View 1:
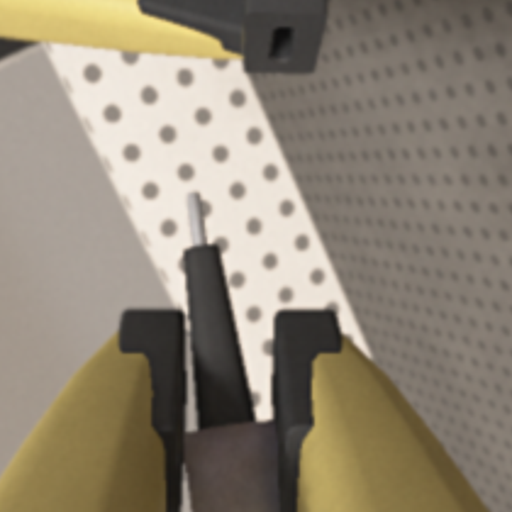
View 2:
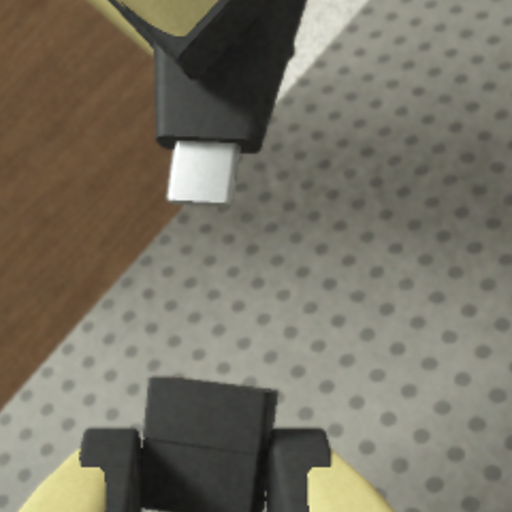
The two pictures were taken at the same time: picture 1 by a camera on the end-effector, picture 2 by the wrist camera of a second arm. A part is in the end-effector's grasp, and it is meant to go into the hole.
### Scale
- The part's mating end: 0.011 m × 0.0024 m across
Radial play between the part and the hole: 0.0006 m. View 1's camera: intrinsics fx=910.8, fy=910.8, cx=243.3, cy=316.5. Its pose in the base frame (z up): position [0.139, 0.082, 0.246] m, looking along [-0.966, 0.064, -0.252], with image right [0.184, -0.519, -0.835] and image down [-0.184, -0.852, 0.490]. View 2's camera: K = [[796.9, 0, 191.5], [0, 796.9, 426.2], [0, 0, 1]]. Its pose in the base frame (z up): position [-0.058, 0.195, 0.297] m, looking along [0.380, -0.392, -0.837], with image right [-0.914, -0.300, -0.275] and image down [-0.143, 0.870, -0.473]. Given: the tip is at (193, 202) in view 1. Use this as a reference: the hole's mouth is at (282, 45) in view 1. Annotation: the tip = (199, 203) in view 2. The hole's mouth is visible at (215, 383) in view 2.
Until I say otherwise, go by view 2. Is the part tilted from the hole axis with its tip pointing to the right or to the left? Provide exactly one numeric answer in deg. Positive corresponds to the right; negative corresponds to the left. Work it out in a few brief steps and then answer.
Tip at (199, 203)
20 mm back along its center line: (216, 83)
If it were straight, that would be at (213, 76)
The difference has a component of 3.6 px to the right
At about 6.19 px/mm, that's 3.6 / 6.19 = 0.6 mm
Its back end leans asin(0.6 / 20) = 2° that way, so its tip points to the left
=> -2
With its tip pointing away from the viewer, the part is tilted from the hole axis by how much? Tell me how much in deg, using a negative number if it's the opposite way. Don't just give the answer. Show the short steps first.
If it were straight, the part would be seen about 100° from end-on
It's seen about 108° from end-on
Its back end leans 108 - 100 = 8° away from the viewer, so its tip points toward the viewer
=> -8
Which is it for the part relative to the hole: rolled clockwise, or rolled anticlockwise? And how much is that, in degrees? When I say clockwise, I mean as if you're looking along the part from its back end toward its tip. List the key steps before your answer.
Across its tip, its midline runs from (169, 201) to (230, 205)
Matched to the hole, that would run from (169, 201) to (230, 205)
So it's rolled about 0°
=> 0 deg
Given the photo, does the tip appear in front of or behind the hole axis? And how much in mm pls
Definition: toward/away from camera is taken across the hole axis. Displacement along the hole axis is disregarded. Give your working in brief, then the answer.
View 2: tip at (199, 203), hole at (215, 383)
View 1: tip at (193, 202), hole at (282, 45)
Let g be the gap along the axis, d the offset away from view 2's camera, and s the offset to the right in view 2
s ≈ -6.1 mm
In view 2 it looks 28.7 mm out along the axis: 1.0 g + 0.05 d = 28.7
In view 1 it looks -15.0 mm across the axis (right is positive): 0.99 d + 0.16 s = -15.0
Solving: g = 29.4 mm, d = -14.2 mm
=> 14.2 mm in front
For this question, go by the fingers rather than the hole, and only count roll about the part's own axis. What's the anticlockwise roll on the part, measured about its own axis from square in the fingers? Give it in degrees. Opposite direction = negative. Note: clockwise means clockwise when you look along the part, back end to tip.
0
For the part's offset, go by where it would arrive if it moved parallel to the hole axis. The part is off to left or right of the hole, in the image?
Left
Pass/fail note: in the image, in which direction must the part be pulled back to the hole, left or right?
Right
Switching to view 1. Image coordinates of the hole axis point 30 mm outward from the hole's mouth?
(284, 210)
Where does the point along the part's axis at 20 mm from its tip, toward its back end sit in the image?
(210, 319)
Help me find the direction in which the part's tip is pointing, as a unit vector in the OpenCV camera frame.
[-0.15, -0.97, 0.19]
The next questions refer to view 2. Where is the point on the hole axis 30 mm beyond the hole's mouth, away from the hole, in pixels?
(234, 218)
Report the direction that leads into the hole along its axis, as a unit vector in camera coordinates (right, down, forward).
[-0.11, 0.99, 0.11]
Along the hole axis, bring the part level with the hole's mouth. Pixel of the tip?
(179, 384)
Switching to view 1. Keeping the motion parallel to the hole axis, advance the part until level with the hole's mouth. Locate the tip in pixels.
(194, 36)
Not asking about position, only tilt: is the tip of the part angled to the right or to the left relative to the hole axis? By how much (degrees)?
8 deg left
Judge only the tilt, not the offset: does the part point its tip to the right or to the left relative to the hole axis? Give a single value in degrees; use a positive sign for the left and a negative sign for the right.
8
